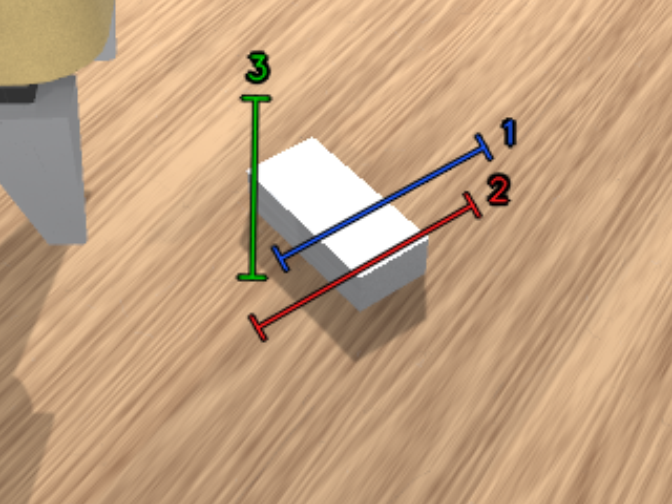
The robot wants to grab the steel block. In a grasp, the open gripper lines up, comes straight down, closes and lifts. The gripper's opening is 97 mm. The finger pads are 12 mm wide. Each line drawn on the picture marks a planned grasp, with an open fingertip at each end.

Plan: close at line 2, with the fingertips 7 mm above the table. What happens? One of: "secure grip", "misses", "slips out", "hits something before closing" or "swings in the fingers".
secure grip
